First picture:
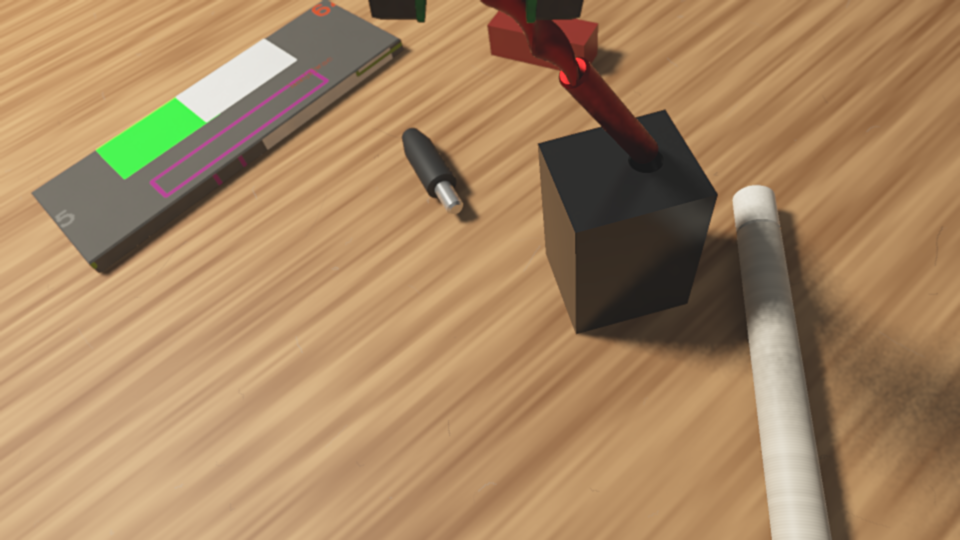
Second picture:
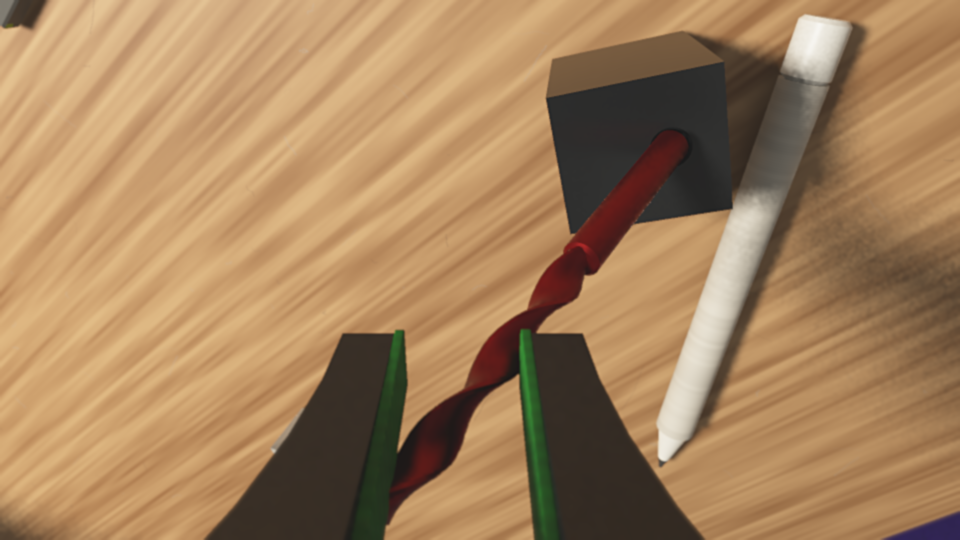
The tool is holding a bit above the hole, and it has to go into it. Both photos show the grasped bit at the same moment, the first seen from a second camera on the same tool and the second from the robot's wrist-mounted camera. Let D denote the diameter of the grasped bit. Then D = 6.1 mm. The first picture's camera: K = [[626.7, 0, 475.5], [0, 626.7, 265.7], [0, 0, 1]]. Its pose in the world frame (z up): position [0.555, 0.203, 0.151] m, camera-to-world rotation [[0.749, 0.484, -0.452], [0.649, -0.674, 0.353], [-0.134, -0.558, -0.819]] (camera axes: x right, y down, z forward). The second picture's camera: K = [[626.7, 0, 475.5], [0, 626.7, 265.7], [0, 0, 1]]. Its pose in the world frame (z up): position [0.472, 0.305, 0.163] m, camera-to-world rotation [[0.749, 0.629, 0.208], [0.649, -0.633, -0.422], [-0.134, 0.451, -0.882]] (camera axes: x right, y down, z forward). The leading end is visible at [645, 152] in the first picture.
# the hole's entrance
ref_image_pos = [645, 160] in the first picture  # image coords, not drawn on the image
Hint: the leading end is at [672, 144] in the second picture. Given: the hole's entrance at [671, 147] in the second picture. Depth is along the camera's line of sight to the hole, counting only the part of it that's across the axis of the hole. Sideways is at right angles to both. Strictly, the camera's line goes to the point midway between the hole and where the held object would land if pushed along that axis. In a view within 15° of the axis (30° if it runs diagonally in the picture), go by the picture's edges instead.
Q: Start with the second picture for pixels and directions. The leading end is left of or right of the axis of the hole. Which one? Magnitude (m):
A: 0.001 m right
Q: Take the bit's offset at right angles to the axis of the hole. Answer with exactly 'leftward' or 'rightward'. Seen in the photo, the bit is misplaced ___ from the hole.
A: rightward
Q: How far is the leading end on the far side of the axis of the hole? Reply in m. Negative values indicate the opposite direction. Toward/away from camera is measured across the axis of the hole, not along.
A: -0.001
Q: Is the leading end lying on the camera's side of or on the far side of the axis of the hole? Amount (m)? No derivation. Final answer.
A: 0.001 m to the camera's side
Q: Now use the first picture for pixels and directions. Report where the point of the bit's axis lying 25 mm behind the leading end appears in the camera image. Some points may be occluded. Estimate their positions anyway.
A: [600, 101]
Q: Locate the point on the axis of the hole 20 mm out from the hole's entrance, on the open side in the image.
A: [654, 89]
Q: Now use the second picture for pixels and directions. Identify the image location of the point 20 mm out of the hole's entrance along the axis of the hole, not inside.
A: [688, 184]
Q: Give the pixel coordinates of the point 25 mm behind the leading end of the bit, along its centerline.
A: [614, 217]
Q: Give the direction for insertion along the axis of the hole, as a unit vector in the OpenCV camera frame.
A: [0.13, -0.45, 0.88]
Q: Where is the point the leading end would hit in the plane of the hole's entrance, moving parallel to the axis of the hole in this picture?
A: [671, 141]
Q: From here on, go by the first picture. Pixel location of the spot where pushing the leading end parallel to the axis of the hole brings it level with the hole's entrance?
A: [645, 156]
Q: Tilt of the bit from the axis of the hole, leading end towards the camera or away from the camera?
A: away
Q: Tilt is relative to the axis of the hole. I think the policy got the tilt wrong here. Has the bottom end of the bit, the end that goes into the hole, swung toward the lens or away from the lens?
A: away
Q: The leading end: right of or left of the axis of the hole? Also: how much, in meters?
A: 0.000 m
